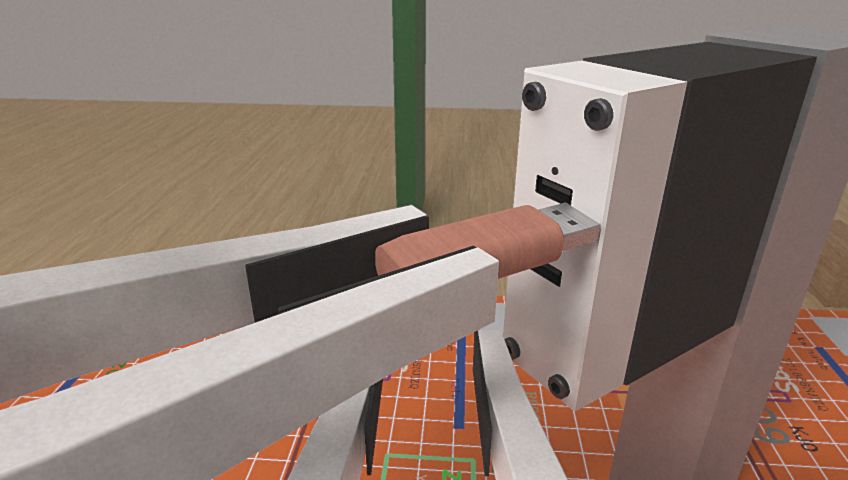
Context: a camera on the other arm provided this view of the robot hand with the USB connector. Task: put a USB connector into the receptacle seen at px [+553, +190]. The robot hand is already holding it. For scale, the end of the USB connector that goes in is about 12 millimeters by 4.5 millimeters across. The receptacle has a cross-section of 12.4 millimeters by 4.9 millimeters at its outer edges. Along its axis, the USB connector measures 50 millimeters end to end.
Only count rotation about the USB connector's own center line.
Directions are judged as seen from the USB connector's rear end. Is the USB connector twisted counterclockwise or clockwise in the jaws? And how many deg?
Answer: Clockwise, 4.8°
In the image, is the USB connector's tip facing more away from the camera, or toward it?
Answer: Away
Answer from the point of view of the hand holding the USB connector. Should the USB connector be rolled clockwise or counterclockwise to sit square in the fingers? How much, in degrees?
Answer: Counterclockwise, 4.8°
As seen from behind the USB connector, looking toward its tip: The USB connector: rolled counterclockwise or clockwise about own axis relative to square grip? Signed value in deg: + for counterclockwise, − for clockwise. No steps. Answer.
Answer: -4.8
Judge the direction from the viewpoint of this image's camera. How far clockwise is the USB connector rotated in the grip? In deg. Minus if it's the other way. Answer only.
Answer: 4.8
